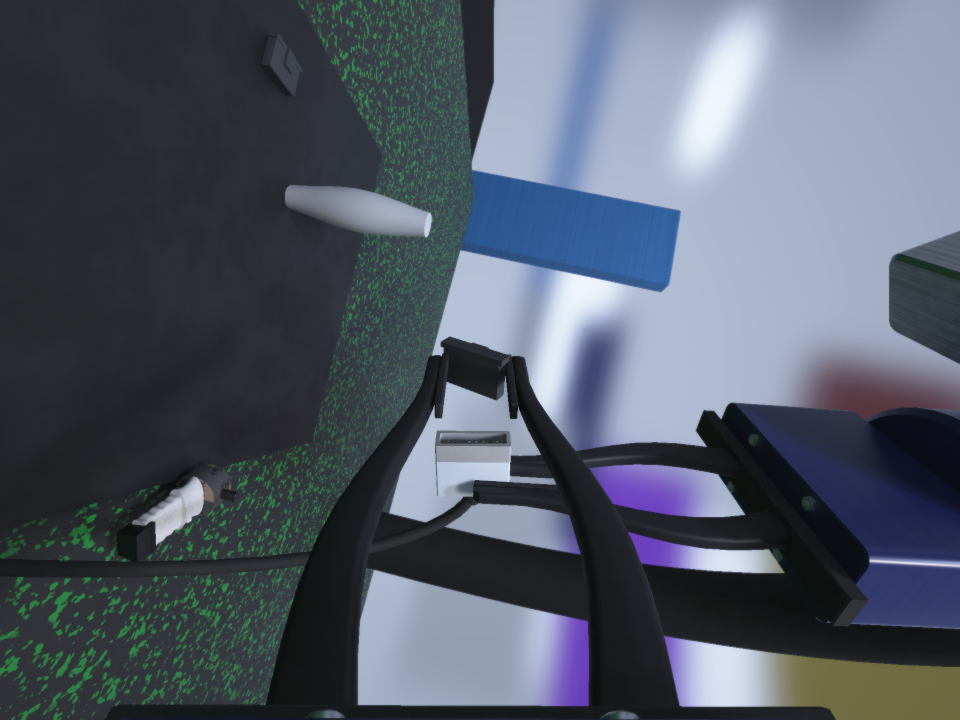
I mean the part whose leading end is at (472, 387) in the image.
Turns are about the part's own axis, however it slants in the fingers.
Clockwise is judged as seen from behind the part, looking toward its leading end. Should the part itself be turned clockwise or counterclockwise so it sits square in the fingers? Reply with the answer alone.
Counterclockwise

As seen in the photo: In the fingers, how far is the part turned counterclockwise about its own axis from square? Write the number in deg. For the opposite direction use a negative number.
-31.9

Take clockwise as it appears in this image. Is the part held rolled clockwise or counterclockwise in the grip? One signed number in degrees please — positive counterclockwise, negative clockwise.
-31.9
